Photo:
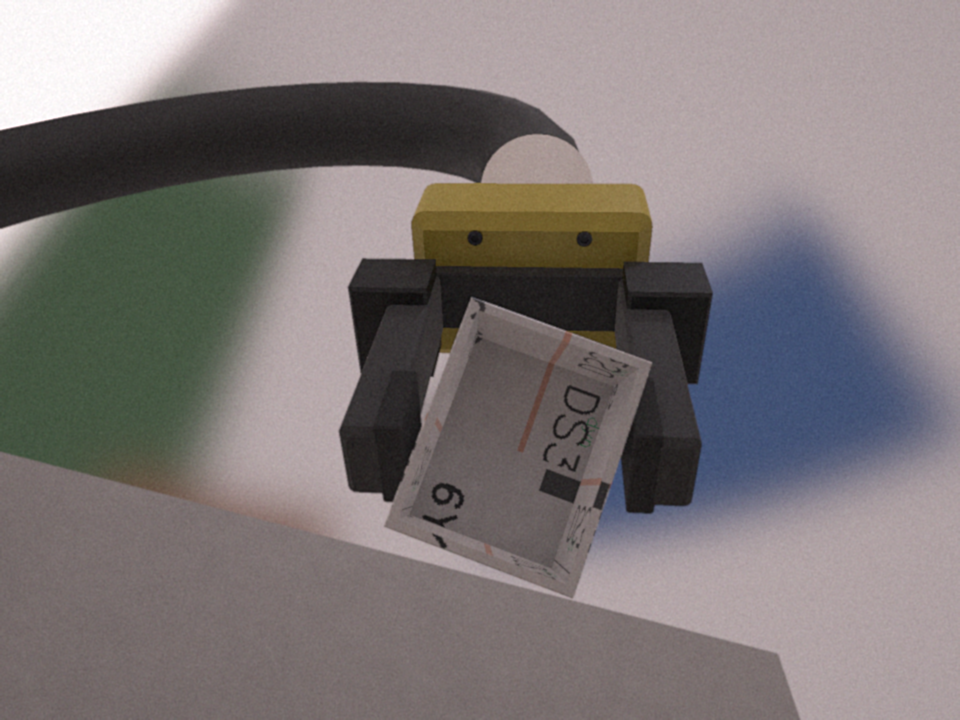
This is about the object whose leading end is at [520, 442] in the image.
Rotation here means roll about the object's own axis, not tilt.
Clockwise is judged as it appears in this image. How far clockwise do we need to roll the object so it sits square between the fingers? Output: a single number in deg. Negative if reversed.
-18

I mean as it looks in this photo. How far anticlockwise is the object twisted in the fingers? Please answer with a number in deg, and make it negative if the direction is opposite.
-18

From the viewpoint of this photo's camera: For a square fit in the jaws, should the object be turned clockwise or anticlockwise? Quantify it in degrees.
anticlockwise, 18°

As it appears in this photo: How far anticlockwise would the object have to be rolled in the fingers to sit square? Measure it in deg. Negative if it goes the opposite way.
+18
